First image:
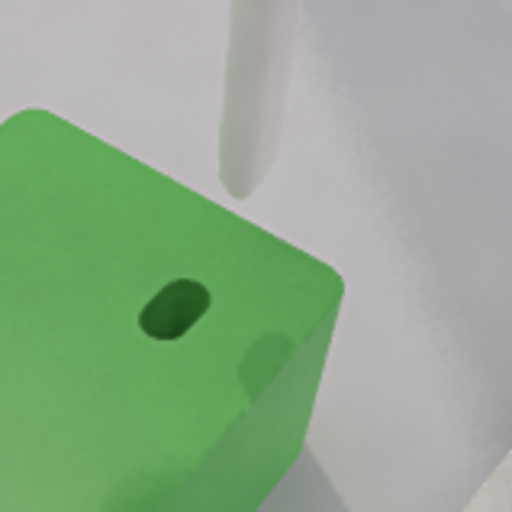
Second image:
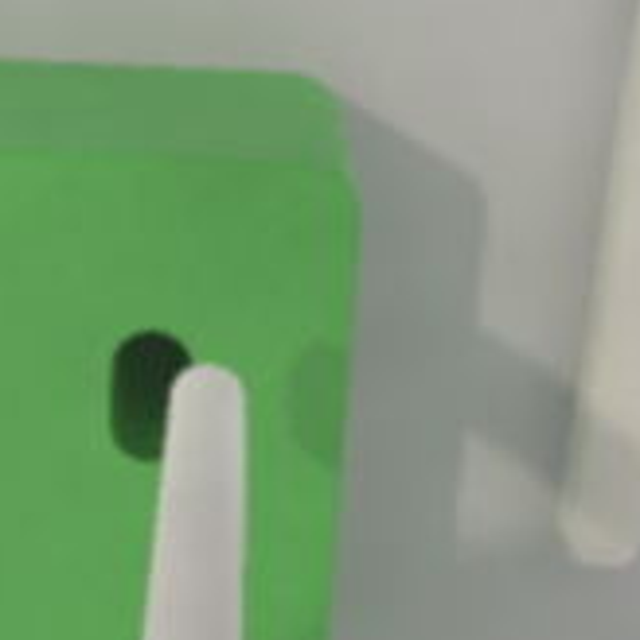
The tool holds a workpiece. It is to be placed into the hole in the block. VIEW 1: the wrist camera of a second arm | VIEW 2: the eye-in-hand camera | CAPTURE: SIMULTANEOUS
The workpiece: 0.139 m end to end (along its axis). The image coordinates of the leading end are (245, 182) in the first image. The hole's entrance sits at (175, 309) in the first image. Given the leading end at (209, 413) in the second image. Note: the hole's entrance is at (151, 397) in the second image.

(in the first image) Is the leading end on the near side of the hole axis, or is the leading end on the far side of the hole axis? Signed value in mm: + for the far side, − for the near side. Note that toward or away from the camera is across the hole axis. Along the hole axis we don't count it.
2.7
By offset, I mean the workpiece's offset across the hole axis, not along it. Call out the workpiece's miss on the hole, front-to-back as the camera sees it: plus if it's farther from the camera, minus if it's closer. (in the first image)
+2.7 mm
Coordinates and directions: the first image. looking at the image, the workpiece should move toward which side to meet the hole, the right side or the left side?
the left side
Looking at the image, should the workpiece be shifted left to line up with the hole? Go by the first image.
Yes
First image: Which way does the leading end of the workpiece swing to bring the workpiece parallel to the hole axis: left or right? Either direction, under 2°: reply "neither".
neither
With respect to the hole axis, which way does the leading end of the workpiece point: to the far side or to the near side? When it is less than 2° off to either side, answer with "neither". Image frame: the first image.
neither
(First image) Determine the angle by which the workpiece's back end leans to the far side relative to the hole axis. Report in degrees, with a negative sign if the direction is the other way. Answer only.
0
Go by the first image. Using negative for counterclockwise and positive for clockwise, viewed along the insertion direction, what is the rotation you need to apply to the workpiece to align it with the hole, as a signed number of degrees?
+4°
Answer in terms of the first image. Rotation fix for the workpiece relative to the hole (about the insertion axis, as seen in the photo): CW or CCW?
CW
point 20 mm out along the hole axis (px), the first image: (182, 206)
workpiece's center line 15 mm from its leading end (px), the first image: (257, 84)
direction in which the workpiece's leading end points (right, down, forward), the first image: [-0.02, 0.60, 0.80]
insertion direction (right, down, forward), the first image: [-0.04, 0.60, 0.80]
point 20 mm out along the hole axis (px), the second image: (143, 475)
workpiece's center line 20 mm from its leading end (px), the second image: (203, 505)
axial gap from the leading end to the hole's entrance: 22.4 mm
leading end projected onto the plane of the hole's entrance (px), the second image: (211, 331)
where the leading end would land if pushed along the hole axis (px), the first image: (229, 299)
